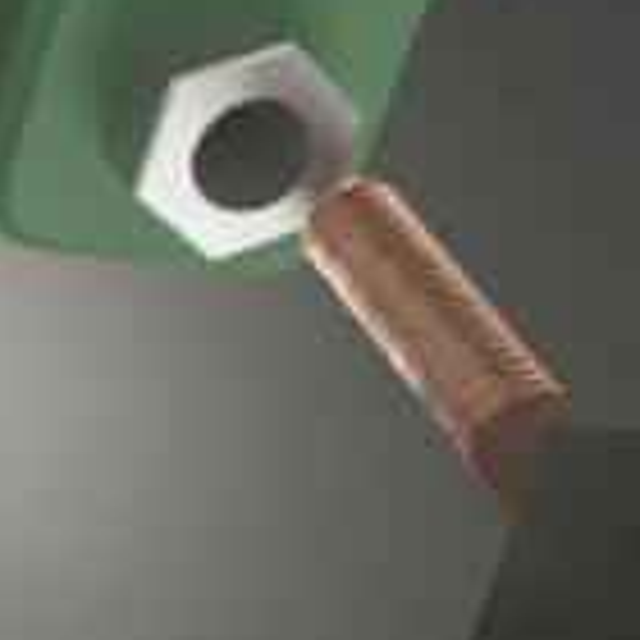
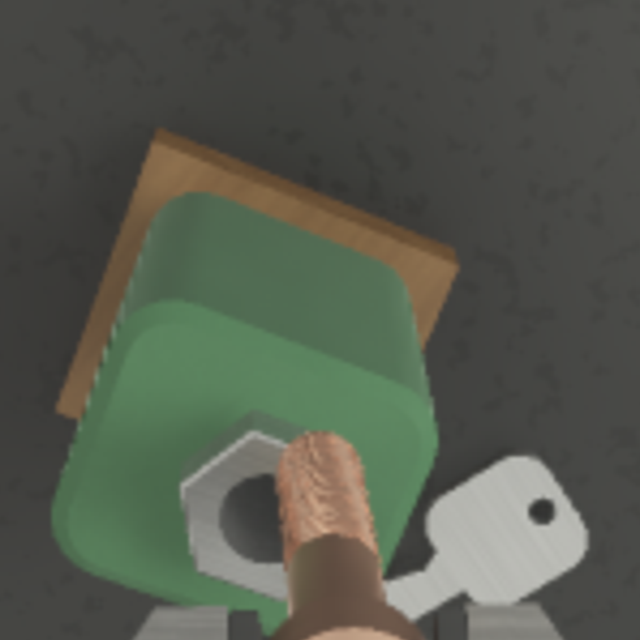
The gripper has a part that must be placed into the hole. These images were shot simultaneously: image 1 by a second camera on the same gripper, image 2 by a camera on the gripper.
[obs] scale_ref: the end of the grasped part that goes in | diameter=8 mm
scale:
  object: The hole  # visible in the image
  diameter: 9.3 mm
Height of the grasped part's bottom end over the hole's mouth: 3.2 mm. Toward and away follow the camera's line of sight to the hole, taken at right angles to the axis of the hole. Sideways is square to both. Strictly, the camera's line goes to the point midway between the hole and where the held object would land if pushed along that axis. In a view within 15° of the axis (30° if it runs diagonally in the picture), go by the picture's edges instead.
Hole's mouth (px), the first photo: (252, 157)
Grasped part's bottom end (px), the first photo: (351, 220)
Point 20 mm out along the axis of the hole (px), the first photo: (372, 304)
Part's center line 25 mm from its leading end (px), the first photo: (510, 422)
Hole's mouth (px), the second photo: (267, 519)
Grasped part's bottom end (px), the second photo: (319, 469)
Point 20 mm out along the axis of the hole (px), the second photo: (263, 600)
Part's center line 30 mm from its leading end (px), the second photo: (336, 592)
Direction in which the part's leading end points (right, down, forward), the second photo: [-0.14, -0.41, 0.90]
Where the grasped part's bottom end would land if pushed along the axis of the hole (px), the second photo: (318, 458)
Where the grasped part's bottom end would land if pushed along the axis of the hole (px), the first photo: (332, 198)
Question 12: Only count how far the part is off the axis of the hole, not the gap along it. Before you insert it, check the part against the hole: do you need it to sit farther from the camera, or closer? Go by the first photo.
Closer
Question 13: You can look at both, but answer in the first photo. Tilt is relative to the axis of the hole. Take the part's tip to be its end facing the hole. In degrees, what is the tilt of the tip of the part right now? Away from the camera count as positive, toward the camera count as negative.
-1.7°
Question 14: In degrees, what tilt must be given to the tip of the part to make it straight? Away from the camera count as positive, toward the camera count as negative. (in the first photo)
+1.7°
